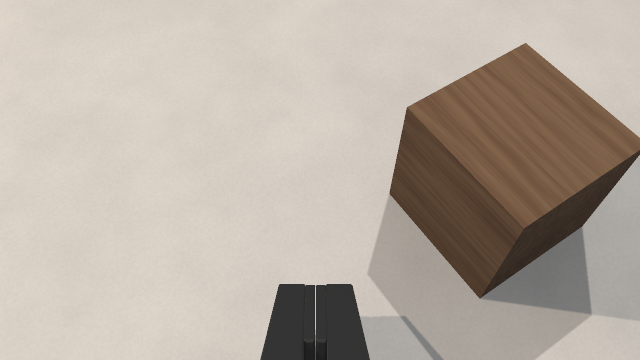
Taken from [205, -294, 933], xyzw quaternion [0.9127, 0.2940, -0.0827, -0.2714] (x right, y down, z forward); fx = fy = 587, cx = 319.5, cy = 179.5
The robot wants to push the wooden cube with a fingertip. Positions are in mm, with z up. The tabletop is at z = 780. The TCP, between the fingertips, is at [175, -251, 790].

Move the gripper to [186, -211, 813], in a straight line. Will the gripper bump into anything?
Yes.
